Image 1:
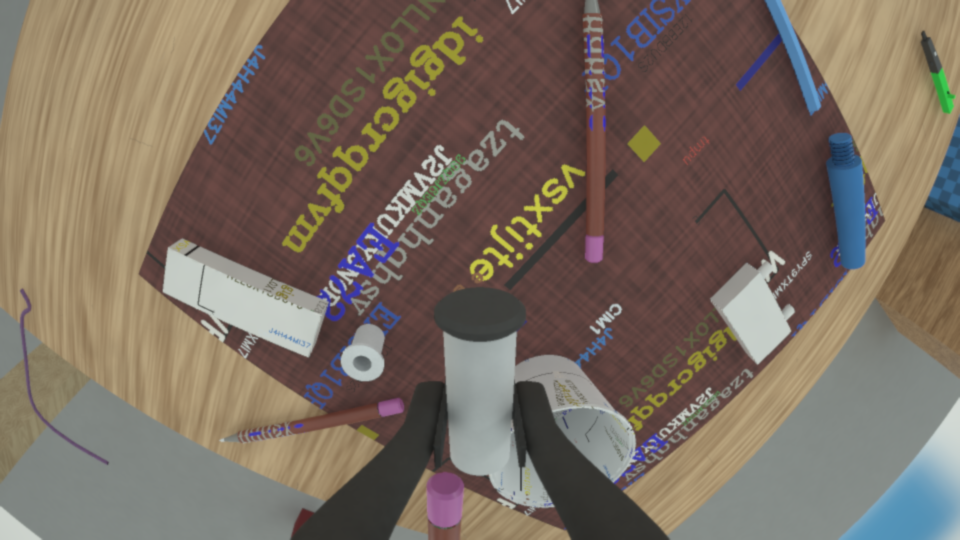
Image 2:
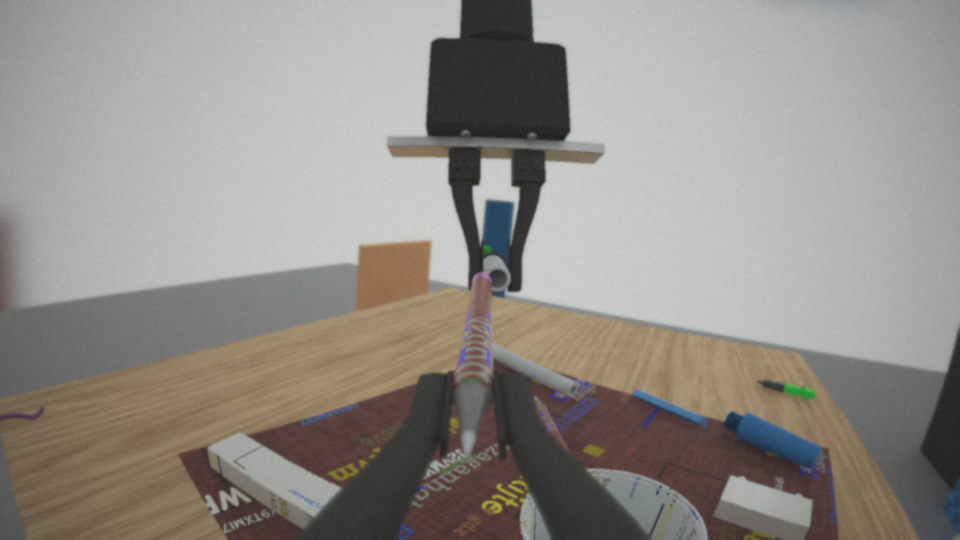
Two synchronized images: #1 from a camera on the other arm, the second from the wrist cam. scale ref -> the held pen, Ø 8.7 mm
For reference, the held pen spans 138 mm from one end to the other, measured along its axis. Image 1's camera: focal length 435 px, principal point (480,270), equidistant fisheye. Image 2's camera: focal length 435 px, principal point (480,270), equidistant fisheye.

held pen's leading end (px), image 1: (445,483)
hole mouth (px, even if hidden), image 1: (479,454)
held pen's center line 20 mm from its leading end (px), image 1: (444,527)
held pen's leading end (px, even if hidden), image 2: (482,280)
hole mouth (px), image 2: (497,278)
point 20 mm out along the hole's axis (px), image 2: (501,287)
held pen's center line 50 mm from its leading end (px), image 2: (479,309)
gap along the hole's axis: 9.6 mm
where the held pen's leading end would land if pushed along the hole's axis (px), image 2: (481,276)
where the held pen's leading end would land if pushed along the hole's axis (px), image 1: (443,456)

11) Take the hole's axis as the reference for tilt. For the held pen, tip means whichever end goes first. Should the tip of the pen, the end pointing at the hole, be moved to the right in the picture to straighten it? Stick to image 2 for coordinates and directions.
No

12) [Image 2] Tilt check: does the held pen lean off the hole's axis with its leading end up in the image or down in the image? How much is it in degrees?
down, 0.1°

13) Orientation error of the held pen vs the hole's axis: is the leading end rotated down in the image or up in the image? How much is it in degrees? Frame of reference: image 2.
down, 0.1°

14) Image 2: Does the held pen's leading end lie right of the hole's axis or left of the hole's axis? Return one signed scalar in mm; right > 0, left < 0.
-8.0

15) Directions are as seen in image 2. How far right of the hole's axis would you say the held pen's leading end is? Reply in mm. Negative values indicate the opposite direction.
-8.0
